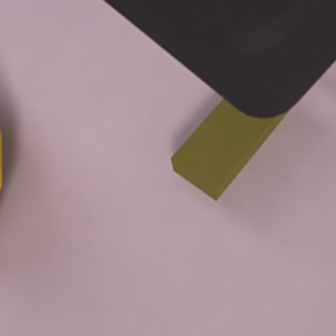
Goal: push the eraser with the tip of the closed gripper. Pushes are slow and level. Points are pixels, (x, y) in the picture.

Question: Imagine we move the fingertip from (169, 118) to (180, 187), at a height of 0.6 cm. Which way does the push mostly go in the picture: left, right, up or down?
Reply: down

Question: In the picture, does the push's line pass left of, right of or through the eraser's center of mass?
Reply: Left of it

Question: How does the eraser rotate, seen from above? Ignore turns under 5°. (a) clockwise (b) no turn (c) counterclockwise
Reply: c
